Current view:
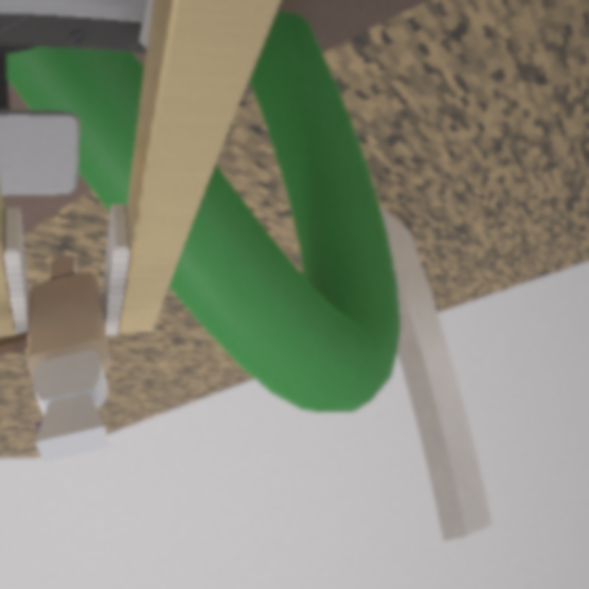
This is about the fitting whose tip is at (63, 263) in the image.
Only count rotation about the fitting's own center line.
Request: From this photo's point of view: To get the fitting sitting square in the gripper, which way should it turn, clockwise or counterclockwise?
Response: Clockwise

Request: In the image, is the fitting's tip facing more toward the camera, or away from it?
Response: Away
